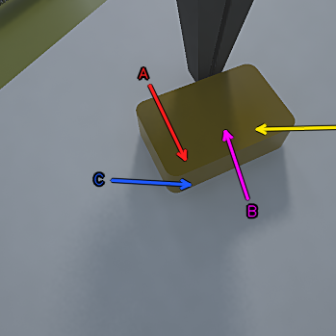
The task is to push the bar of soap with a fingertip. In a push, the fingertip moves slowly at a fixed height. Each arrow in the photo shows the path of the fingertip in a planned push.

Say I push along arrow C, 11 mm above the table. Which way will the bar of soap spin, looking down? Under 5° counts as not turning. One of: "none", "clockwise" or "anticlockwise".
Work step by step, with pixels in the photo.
The push goes from (112, 180) to (189, 184).
In the photo, it goes mostly right.
The center of mass is at (212, 125).
The push's line passes below the center of mass.
Pushing right, below the center of mass, turns it counterclockwise.
Answer: anticlockwise
